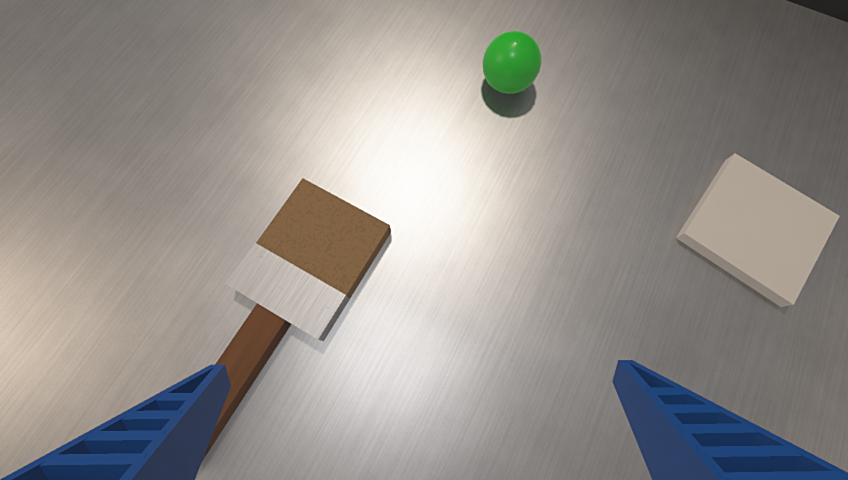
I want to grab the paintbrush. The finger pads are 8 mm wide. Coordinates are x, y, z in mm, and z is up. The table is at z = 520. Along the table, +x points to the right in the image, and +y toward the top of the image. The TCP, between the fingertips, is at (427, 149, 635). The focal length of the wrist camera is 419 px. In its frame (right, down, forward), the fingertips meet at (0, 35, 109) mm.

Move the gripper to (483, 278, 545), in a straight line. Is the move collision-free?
Yes

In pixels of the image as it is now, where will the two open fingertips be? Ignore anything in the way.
(430, 131) and (610, 130)

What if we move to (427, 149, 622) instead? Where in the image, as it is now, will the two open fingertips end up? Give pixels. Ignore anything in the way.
(248, 375) and (595, 371)

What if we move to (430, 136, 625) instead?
(248, 423) and (615, 419)

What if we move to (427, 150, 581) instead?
(290, 371) and (553, 368)

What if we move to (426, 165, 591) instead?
(282, 329) and (553, 326)

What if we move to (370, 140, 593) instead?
(112, 400) and (401, 397)

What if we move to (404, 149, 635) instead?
(136, 375) and (524, 371)
